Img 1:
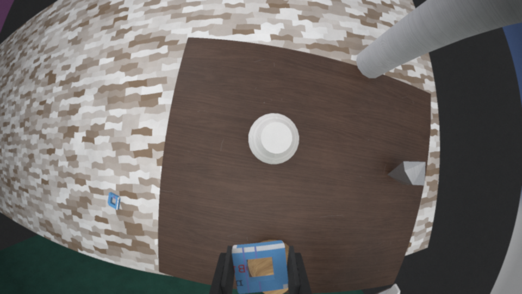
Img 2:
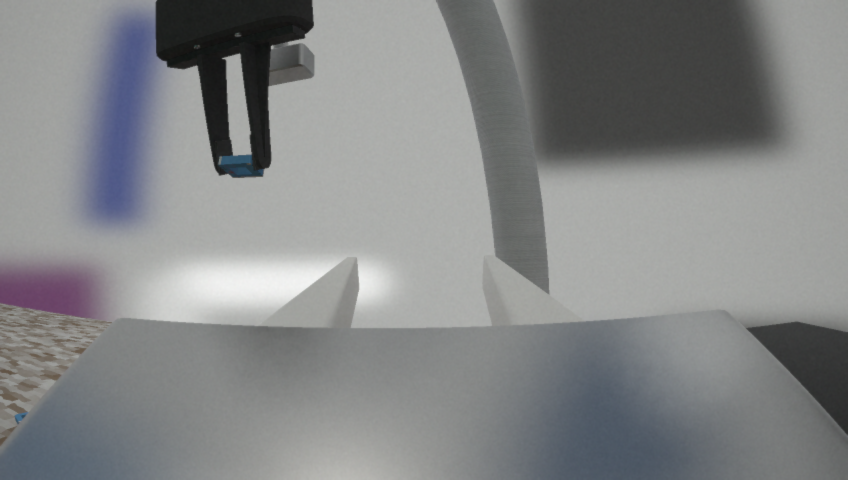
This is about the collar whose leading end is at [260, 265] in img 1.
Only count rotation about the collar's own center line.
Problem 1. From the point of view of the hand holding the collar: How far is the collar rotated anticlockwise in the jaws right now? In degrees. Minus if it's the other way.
+6.2
